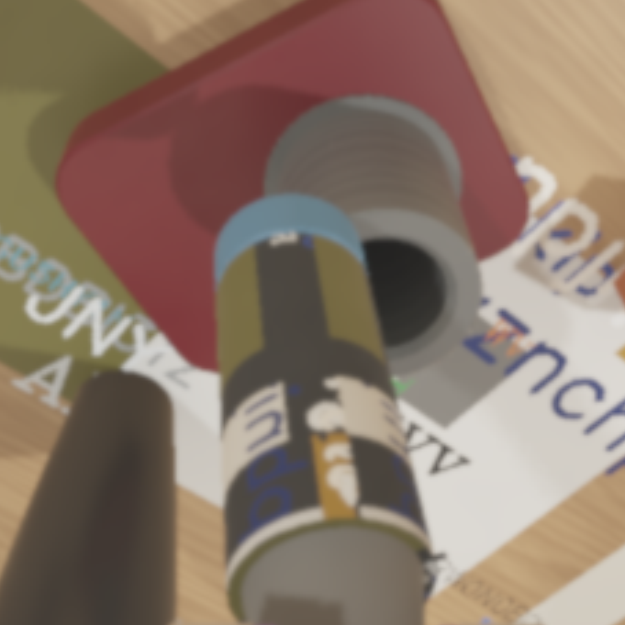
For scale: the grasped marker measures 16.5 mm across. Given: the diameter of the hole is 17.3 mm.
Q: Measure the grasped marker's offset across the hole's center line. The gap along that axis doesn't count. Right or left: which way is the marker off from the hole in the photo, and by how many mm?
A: Left, 10.7 mm
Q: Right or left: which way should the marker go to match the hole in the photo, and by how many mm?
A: Right, 10.7 mm
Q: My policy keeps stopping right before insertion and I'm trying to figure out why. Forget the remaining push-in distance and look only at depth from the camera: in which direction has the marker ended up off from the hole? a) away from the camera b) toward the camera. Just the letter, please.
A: b
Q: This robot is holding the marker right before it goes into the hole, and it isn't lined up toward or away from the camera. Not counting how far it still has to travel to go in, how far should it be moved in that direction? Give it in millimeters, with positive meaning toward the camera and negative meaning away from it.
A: -13.3 mm
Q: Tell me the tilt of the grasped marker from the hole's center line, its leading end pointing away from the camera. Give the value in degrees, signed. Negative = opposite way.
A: -4
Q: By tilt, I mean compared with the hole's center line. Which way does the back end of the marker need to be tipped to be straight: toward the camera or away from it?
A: The back end needs to be tipped toward the camera.
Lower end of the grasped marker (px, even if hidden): (287, 251)
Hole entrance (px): (381, 300)
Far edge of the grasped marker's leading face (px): (294, 301)
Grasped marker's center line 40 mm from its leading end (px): (325, 529)
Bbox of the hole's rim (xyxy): [314, 243, 448, 354]
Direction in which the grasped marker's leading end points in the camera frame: [-0.13, -0.61, 0.78]
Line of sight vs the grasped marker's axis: 35 deg
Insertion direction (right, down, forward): [-0.07, -0.57, 0.82]
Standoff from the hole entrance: 7.6 mm
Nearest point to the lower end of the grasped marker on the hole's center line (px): (387, 335)
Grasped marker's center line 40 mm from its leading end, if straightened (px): (294, 511)
